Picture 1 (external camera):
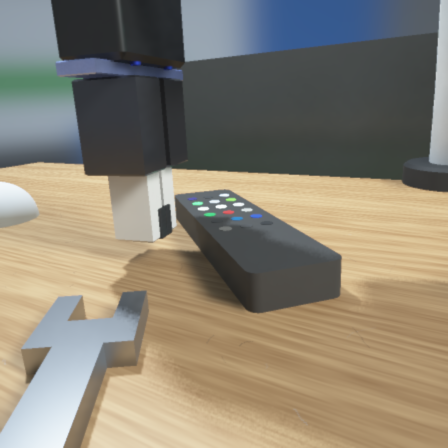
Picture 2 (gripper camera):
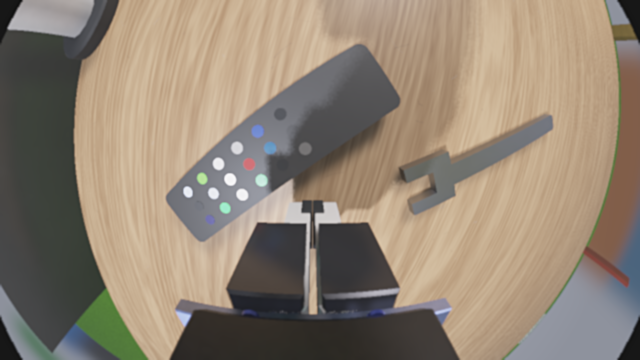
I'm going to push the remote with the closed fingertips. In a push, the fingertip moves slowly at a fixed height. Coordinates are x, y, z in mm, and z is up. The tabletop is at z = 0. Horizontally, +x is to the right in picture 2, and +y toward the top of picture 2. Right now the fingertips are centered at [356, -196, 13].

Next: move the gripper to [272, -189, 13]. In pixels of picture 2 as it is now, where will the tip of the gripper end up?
[193, 206]

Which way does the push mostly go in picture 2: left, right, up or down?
left

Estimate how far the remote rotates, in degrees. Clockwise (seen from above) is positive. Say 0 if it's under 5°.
20

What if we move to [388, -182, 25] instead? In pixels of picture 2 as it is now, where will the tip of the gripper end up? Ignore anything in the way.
[367, 205]

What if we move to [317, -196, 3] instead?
[256, 211]

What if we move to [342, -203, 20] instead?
[289, 233]

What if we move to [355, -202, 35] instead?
[310, 244]
